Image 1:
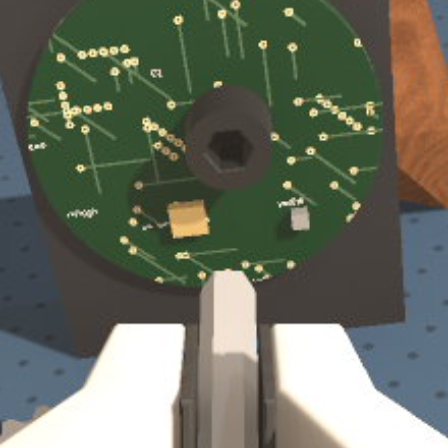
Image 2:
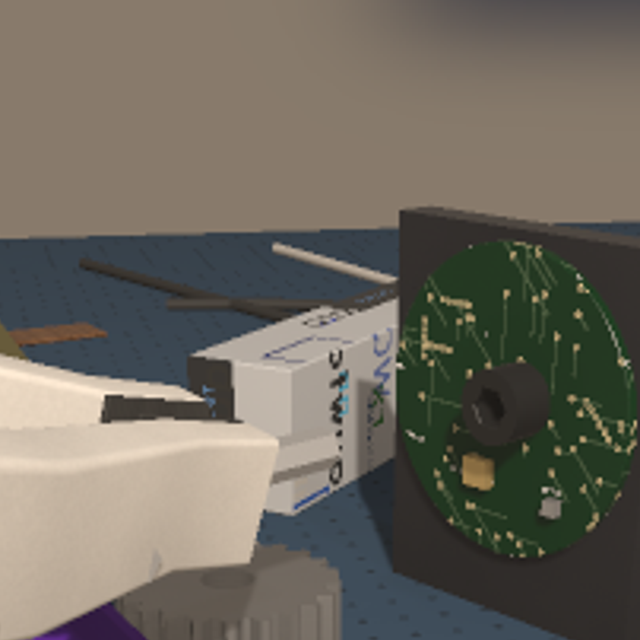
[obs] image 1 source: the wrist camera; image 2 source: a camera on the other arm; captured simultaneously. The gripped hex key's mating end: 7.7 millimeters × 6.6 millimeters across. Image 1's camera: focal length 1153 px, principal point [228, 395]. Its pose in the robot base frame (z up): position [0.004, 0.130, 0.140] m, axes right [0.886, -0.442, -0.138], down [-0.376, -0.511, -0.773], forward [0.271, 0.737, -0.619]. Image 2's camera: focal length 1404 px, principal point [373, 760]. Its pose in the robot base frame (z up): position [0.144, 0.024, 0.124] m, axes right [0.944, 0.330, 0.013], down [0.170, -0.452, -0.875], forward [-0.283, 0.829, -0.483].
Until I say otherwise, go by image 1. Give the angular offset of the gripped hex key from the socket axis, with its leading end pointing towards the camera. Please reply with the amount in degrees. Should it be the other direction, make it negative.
0
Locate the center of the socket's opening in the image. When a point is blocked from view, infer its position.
[228, 151]
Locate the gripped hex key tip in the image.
[228, 288]
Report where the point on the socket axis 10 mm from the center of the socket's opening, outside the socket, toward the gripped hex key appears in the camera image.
[229, 178]
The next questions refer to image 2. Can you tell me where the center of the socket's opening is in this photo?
[488, 408]
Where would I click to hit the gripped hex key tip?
[328, 446]
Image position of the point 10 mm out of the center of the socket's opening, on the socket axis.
[455, 417]
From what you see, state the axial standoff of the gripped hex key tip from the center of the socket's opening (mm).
44 mm
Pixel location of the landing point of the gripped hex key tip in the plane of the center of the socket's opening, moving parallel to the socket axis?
[488, 404]
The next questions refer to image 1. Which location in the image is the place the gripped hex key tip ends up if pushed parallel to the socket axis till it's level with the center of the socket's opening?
[228, 147]
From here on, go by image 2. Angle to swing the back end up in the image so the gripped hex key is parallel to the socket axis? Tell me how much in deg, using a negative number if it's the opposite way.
0
